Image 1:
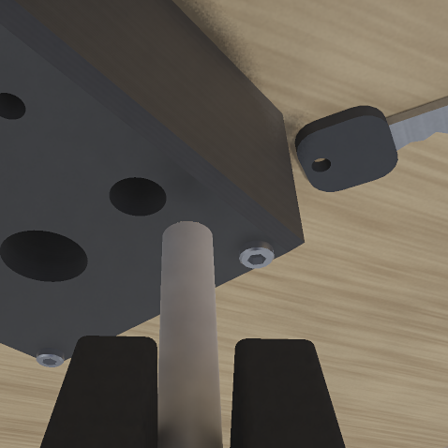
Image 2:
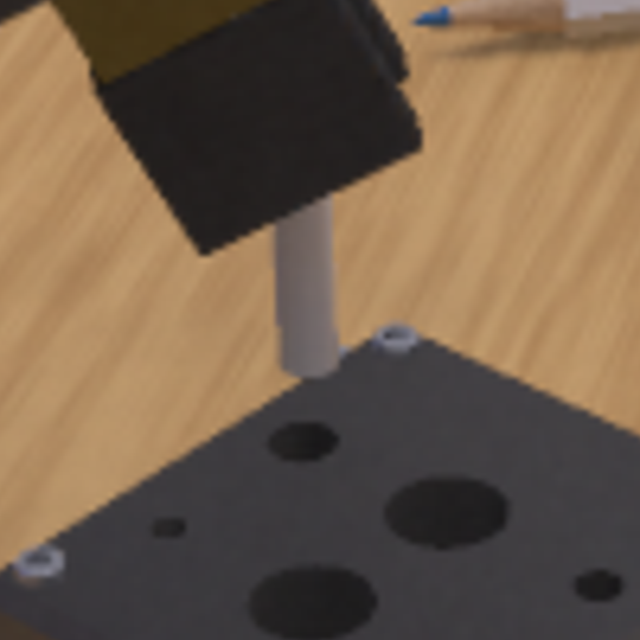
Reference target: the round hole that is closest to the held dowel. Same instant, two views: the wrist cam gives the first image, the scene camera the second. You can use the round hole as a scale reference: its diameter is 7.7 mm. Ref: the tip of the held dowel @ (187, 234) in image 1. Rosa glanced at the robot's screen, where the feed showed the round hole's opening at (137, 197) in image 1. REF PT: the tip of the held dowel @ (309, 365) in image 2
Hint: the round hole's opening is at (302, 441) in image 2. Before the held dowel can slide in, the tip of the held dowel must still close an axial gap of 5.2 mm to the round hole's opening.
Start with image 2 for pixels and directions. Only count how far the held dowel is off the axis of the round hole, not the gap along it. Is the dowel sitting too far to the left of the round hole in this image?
No

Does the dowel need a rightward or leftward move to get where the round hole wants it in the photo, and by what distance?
Leftward, 1.1 mm

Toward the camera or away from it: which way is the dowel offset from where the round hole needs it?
Away

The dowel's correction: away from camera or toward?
Toward the camera.

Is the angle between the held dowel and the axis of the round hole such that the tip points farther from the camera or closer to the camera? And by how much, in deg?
Closer, 1°
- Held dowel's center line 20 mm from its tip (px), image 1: (188, 385)
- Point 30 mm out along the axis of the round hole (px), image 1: (112, 427)
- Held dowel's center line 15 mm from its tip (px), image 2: (302, 245)
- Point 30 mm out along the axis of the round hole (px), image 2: (289, 201)
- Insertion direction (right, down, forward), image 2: [0.04, 0.86, 0.51]
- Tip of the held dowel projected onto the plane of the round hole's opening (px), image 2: (311, 405)
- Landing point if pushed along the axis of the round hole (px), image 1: (188, 205)
